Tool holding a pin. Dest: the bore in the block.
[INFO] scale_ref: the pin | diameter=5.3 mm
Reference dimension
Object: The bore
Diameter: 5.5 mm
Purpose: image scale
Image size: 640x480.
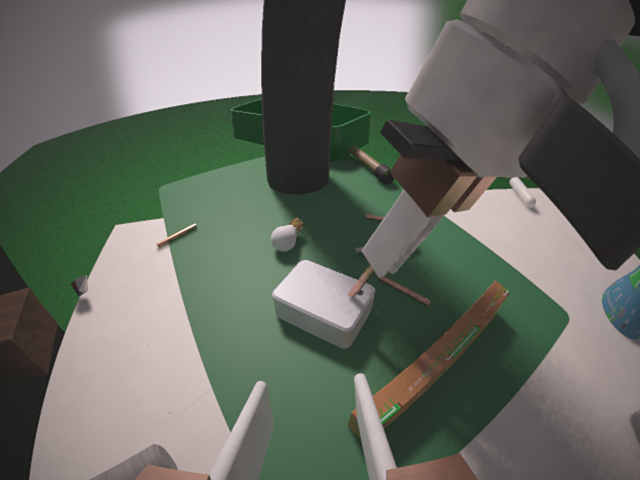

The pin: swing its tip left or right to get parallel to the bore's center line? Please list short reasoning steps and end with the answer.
Tip at (351, 294)
30 mm back along its center line: (371, 269)
If it were straight, that would be at (355, 262)
The difference has a component of 17.5 px right
At about 1.66 px/mm, that's 17.5 / 1.66 = 10.5 mm
Its top leans asin(10.5 / 30) = 20° that way, so its tip points left
Final answer: Right

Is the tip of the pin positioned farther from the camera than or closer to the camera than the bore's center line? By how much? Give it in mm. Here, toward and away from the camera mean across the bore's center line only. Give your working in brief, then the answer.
Tip at (351, 294), bore at (359, 292)
Gap along the axis ≈ 2.0 mm
Pushed straight in, it lands at (351, 296)
Its miss has a component of 5.0 px closer to the camera
Scale that way ≈ 1.11 px/mm
Offset = 5.0 / 1.11 = 4.5 mm
Final answer: 4.5 mm closer

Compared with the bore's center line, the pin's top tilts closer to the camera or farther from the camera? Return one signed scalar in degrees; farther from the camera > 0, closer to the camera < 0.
-5

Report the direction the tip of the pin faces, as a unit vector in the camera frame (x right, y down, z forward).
[-0.33, 0.63, 0.70]

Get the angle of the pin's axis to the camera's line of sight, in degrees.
40

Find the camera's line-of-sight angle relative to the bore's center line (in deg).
41

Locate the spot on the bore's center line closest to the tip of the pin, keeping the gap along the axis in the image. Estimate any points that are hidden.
(360, 290)
